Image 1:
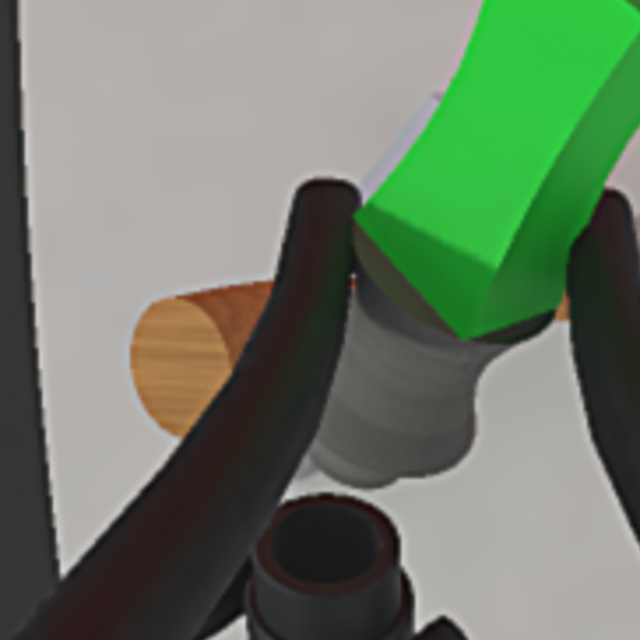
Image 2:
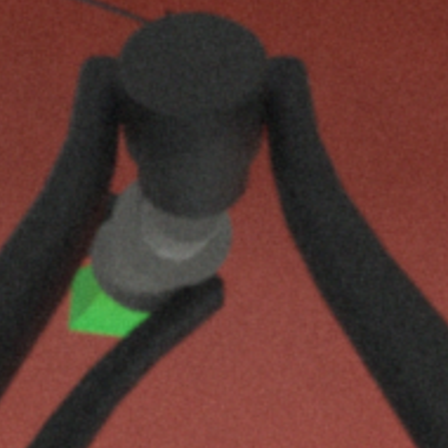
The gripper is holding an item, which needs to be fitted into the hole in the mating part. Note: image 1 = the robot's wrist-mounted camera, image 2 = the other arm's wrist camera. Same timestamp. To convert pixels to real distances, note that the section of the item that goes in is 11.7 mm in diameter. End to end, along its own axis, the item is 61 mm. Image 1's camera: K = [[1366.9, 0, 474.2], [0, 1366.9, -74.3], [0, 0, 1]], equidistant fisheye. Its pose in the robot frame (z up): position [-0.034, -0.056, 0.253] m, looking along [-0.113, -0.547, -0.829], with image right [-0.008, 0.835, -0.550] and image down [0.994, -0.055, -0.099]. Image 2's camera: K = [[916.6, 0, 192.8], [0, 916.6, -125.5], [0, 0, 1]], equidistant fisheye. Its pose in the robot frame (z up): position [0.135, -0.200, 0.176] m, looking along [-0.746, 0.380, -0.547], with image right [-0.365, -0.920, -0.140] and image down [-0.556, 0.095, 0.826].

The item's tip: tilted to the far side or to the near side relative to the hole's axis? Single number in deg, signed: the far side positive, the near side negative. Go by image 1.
4

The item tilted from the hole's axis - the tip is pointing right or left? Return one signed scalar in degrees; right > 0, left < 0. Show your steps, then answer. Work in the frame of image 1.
Tip at [352, 447]
50 mm back along its center line: [565, 67]
If it were straight, that would be at [344, 13]
The difference has a component of 218.5 px right
At about 11.95 px/mm, that's 218.5 / 11.95 = 18.3 mm
Its tail end leans asin(18.3 / 50) = 21° that way, so its tip points left
=> -21

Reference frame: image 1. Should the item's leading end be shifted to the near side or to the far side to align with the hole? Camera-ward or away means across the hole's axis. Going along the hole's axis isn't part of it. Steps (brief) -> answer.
Image 1: tip at [352, 447], hole at [325, 543]
Image 2: tip at [186, 211], hole at [193, 175]
Let g be the gap along the axis, d the offset away from image 1's camera, and s the offset to the right in image 1
s ≈ 3.3 mm
In image 1 it looks 9.8 mm out along the axis: 0.66 g + 0.75 d - 0.01 s = 9.8
In image 2 it looks 5.8 mm out along the axis: 0.62 g - 0.48 d - 0.63 s = 5.8
Solving: g = 13.6 mm, d = 1.1 mm
=> near side
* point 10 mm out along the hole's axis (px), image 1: [322, 480]
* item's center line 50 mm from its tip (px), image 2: [119, 291]
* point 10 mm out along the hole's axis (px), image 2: [193, 214]
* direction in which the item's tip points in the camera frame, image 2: [0.28, -0.64, -0.71]
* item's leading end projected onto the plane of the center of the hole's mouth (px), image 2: [186, 157]
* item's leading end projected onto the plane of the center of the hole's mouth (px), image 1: [355, 534]

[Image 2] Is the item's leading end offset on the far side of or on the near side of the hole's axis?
far side

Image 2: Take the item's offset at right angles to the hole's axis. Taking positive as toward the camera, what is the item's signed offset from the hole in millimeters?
-3.3 mm

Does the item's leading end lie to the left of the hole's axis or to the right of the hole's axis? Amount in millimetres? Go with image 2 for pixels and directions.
left, 1.0 mm

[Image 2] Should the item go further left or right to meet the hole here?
right
